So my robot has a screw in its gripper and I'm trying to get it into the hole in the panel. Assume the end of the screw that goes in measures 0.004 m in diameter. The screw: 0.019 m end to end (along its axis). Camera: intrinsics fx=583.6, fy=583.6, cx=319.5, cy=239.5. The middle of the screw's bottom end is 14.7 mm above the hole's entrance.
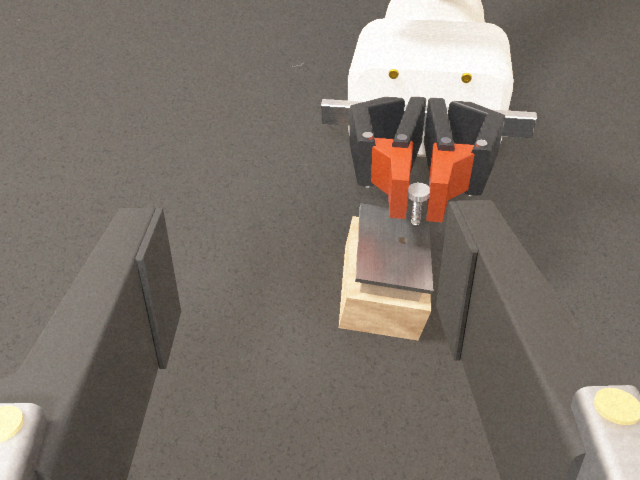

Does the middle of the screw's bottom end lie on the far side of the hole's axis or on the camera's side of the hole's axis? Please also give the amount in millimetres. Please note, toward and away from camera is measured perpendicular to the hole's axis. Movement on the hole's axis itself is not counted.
2.3 mm to the camera's side
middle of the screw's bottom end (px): (415, 222)
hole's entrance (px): (403, 240)
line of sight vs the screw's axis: 48°
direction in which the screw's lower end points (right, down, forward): [0.03, 0.72, 0.70]
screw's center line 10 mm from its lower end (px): (417, 205)
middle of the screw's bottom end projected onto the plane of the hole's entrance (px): (407, 245)
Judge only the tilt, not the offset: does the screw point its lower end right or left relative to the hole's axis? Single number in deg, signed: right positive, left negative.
10
